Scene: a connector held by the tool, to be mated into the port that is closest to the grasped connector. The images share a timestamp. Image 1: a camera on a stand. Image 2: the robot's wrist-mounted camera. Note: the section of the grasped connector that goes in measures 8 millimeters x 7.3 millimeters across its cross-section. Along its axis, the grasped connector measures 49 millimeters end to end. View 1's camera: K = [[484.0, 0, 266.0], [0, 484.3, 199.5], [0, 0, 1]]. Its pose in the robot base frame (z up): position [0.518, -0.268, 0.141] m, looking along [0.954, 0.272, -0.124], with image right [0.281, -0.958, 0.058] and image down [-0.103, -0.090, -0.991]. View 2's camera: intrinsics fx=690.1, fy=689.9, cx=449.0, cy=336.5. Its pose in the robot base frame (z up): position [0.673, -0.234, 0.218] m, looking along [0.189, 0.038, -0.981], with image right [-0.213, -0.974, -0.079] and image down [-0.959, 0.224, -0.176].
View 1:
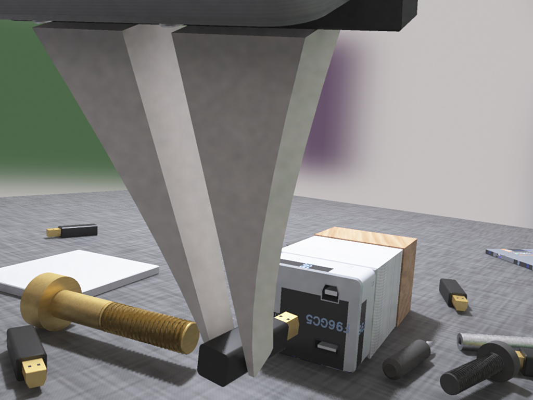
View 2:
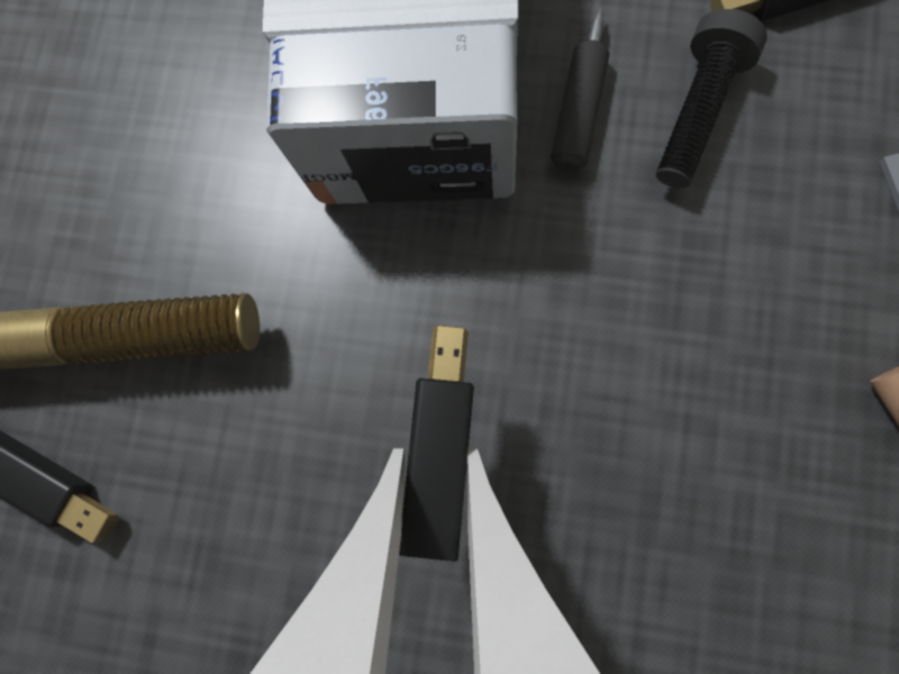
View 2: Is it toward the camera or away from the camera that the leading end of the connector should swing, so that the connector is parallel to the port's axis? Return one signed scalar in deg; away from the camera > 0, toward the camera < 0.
1
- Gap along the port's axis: 44.7 mm
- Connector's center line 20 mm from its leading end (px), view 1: (262, 337)
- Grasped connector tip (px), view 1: (290, 322)
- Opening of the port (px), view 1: (330, 293)
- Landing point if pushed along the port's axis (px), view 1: (330, 294)
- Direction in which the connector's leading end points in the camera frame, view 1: [0.56, -0.08, 0.82]

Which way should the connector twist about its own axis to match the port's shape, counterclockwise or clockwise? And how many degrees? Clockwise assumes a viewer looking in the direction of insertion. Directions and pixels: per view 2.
5° counterclockwise
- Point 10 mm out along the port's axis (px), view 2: (449, 181)
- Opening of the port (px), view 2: (449, 140)
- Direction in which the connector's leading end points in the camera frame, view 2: [0.10, -0.98, 0.16]

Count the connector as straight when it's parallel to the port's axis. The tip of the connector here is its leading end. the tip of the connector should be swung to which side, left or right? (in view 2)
left

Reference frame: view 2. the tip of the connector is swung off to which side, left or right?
right
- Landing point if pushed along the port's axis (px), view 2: (449, 141)
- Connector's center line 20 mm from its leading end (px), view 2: (441, 418)

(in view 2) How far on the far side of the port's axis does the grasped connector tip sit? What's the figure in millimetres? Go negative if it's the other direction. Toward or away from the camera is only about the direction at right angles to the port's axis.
0.6
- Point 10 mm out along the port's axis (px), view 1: (322, 298)
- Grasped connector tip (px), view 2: (450, 329)
